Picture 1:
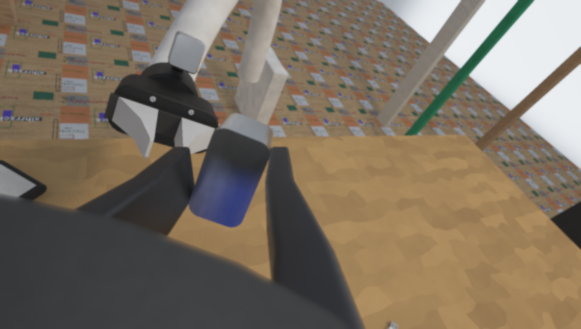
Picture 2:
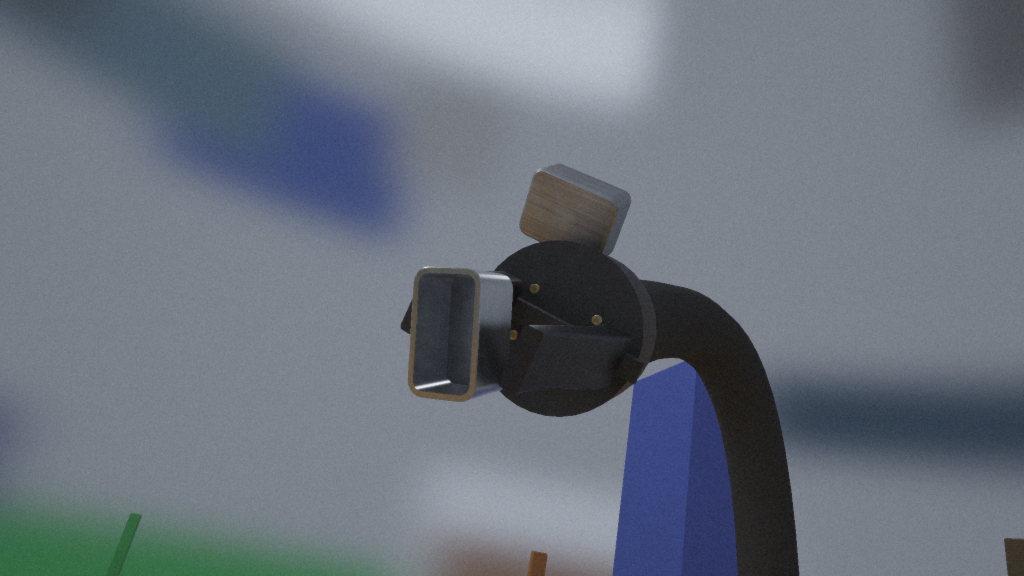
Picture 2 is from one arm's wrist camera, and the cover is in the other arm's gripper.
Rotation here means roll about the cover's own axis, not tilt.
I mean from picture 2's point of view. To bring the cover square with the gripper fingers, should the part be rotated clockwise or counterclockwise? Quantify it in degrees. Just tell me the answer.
Clockwise, 23°
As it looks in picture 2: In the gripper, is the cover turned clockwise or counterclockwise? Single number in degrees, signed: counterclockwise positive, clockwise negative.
23
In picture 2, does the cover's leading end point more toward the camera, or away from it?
Toward
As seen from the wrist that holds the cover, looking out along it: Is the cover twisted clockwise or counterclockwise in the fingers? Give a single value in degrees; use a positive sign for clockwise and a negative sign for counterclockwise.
23
